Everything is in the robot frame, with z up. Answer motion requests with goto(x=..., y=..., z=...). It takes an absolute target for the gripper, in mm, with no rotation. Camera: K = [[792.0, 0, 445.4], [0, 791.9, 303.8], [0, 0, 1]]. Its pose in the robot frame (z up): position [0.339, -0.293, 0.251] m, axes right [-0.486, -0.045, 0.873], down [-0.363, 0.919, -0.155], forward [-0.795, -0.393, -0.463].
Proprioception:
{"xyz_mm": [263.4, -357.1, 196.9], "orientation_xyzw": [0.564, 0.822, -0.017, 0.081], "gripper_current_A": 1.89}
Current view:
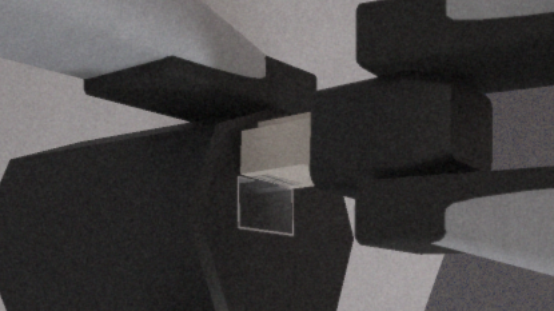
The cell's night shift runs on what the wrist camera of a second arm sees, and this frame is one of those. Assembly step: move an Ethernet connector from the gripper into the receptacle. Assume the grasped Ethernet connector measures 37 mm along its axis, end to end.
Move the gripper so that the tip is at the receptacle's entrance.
goto(x=260.5, y=-350.7, z=195.3)
